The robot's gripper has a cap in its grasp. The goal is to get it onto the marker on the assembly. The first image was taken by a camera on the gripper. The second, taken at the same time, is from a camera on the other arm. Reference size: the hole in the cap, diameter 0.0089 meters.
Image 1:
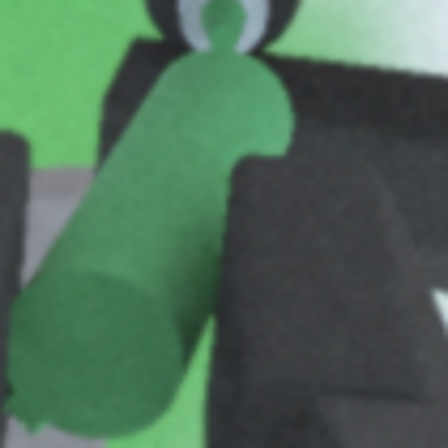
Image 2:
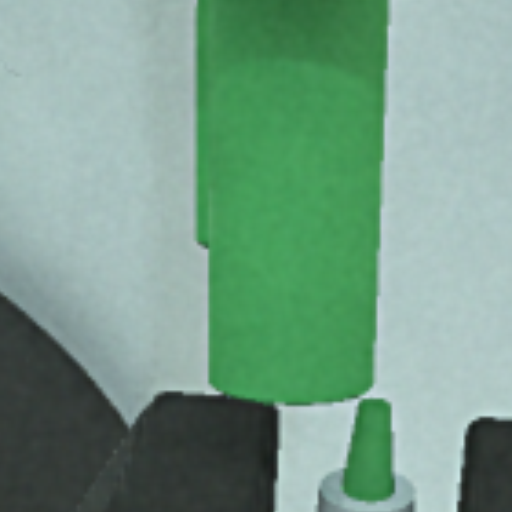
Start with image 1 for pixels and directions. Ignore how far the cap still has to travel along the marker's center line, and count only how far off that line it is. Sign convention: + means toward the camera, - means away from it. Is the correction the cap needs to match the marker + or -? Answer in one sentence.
The correction is +.

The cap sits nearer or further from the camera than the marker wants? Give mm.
Further, 6.4 mm.

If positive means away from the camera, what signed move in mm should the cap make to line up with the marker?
-6.4 mm

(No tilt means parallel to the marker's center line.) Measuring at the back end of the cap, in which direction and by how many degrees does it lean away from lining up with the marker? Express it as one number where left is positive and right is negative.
+11°
